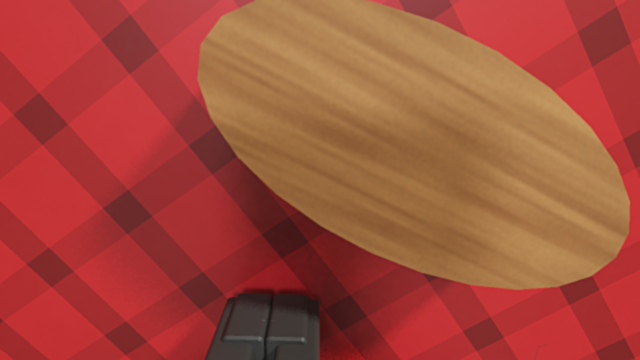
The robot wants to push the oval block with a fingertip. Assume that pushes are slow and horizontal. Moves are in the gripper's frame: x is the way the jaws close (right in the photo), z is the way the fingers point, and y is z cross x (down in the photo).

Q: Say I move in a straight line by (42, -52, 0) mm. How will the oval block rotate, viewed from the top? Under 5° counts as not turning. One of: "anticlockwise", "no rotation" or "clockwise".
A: anticlockwise
